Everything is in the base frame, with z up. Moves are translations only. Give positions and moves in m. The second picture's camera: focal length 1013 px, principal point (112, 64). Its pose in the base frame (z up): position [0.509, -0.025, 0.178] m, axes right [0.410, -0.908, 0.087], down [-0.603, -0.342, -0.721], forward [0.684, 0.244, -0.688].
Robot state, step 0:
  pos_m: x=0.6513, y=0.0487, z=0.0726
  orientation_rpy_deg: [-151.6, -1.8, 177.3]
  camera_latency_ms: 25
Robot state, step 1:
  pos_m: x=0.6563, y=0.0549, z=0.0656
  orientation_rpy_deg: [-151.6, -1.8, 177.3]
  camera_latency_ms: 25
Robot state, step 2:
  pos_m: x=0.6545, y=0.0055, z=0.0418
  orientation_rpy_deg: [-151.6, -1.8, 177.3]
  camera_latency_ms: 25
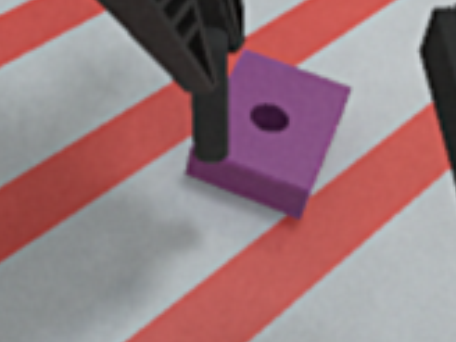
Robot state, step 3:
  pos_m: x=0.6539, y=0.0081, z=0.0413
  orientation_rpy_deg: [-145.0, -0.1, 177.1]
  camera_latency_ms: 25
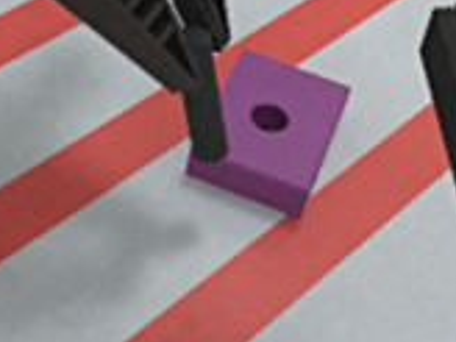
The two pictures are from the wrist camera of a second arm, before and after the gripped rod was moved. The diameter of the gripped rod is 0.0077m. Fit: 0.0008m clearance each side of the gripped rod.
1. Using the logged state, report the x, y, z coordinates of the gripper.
x=0.6539, y=0.0081, z=0.0413

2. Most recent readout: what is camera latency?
25 ms
